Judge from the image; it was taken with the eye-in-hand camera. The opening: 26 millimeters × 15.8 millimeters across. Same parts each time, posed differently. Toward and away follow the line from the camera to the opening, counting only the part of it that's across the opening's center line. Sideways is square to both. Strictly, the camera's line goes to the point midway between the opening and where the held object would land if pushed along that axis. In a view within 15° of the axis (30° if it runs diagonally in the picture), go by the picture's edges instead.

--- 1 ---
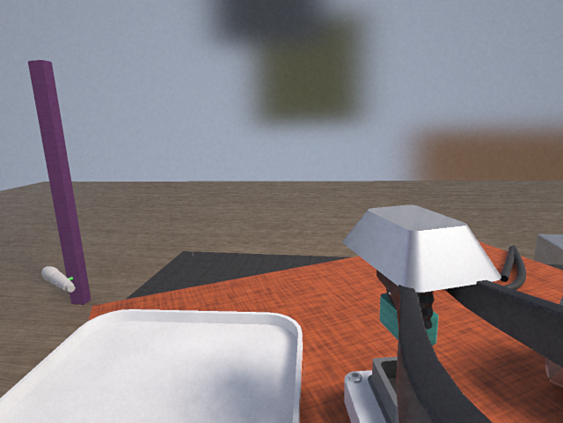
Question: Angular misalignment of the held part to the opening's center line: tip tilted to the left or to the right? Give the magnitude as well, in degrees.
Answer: 0 deg
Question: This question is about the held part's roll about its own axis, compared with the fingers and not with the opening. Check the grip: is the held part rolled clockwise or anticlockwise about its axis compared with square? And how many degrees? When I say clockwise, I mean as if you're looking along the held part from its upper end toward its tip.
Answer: Anticlockwise, 10 deg
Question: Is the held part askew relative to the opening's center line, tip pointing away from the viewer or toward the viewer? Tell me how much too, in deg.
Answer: 0 deg
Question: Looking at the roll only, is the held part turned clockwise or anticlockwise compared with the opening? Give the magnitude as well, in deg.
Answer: Anticlockwise, 10 deg
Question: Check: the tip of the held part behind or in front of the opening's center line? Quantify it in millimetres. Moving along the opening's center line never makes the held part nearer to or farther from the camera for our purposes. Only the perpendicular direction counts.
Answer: In front, 2.2 mm
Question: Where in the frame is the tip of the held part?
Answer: (406, 332)
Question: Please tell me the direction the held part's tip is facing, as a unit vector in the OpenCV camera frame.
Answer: [0.03, 0.97, 0.23]

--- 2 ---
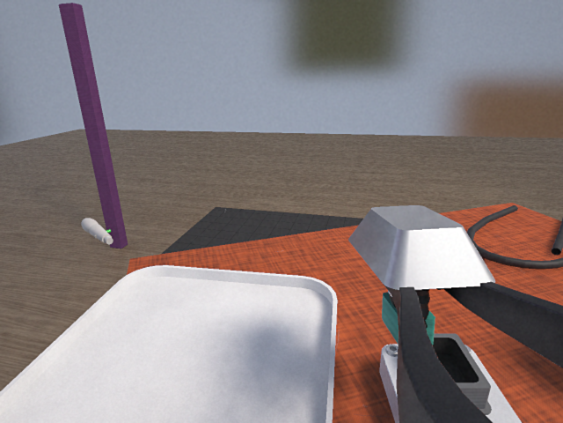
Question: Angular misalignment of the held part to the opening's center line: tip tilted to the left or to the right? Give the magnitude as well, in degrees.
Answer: Right, 4 deg
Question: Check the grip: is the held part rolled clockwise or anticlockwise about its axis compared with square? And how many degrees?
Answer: 0 deg
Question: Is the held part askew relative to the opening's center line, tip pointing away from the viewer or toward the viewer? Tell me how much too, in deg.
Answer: Toward, 6 deg
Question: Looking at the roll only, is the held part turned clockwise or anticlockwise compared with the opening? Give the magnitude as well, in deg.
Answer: Anticlockwise, 5 deg
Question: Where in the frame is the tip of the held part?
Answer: (405, 332)
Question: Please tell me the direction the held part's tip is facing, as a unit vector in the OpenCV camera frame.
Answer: [0.03, 0.97, 0.23]

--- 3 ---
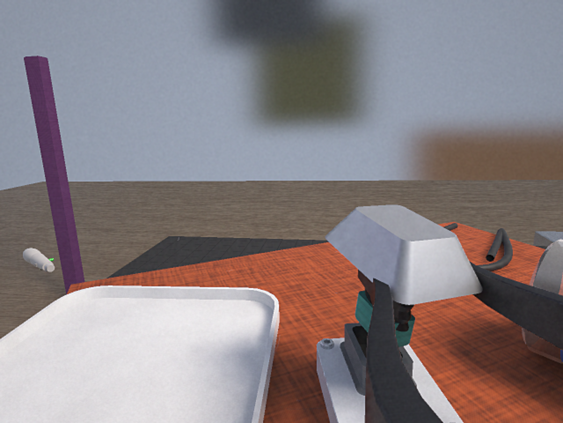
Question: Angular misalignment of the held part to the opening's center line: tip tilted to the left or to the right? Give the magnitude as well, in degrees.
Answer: Left, 7 deg
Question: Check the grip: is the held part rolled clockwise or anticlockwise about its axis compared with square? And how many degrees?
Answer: Anticlockwise, 15 deg
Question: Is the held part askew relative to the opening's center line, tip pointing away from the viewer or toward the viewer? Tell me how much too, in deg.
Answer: Away, 4 deg
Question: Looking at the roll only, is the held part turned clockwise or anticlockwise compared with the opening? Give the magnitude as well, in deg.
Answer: Anticlockwise, 16 deg
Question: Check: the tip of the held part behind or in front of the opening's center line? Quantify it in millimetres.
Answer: Behind, 1.7 mm
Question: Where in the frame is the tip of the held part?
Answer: (380, 329)
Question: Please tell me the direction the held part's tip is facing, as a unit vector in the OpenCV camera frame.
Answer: [-0.07, 0.94, 0.33]

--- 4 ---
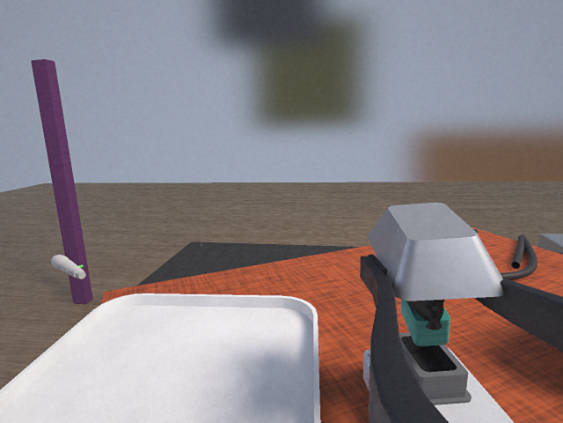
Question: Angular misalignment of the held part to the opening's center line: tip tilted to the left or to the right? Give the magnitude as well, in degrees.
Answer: Right, 1 deg
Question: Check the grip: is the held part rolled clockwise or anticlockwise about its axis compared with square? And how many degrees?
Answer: Clockwise, 7 deg
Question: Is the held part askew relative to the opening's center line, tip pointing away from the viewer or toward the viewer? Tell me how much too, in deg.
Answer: Away, 8 deg
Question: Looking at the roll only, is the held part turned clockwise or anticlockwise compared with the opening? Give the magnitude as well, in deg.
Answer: Clockwise, 7 deg
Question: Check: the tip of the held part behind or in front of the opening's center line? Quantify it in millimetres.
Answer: In front, 1.2 mm
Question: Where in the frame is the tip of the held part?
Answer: (422, 327)
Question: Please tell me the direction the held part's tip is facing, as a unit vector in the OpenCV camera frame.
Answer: [0.10, 0.93, 0.34]

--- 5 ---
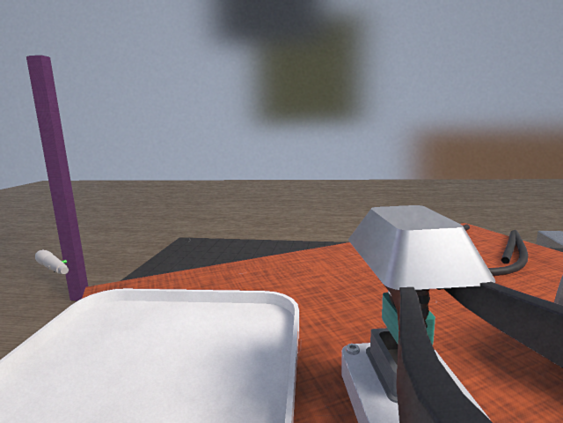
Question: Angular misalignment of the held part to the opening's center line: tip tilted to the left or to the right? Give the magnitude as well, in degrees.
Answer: 0 deg
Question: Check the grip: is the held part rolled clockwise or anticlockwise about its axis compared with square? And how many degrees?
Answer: 0 deg
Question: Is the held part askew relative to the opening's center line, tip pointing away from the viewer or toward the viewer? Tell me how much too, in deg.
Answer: 0 deg
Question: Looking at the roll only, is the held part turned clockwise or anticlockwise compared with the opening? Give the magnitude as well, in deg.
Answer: 0 deg
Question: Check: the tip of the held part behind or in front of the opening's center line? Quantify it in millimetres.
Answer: 0.0 mm
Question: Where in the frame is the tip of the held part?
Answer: (405, 332)
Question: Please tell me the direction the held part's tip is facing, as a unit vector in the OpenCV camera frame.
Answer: [0.03, 0.97, 0.23]

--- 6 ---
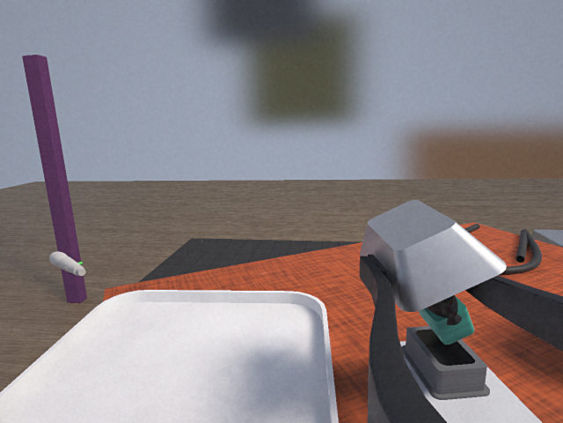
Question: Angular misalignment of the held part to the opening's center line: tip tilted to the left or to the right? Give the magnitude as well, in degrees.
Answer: Right, 19 deg
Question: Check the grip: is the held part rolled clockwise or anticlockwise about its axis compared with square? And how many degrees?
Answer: Anticlockwise, 1 deg
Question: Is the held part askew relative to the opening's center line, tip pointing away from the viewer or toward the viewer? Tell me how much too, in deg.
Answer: Away, 15 deg
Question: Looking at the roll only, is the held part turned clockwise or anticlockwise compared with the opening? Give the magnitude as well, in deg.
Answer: Clockwise, 1 deg
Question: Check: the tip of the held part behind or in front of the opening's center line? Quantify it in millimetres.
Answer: Behind, 0.2 mm
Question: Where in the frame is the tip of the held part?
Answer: (445, 322)
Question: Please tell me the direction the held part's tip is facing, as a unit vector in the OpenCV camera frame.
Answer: [0.43, 0.86, 0.27]
